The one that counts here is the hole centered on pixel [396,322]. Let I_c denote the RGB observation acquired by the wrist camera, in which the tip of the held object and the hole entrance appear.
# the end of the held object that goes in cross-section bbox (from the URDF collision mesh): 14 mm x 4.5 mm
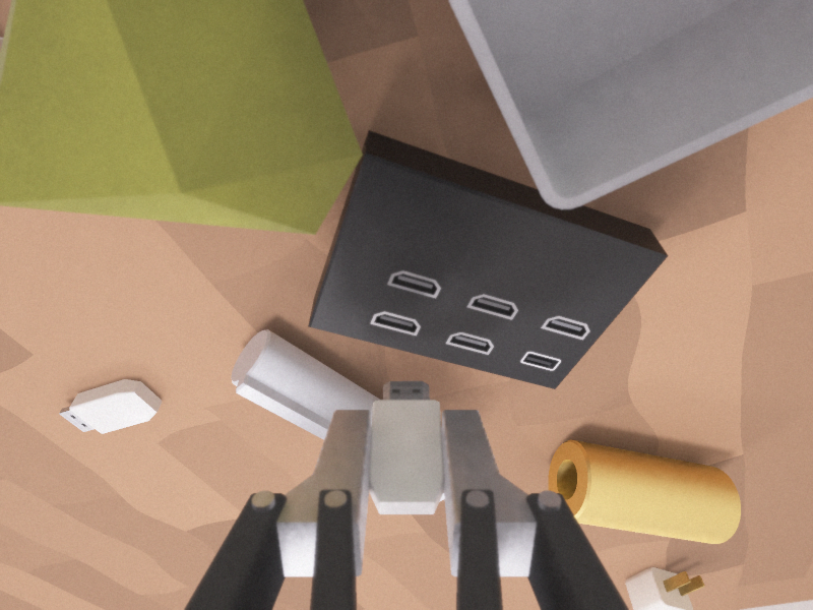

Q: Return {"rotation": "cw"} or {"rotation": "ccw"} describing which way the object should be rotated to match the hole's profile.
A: {"rotation": "cw"}
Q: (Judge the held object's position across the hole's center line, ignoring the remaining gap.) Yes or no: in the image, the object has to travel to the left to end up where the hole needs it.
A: Yes
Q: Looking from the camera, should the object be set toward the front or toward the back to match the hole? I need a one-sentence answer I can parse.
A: It should be set toward the front.
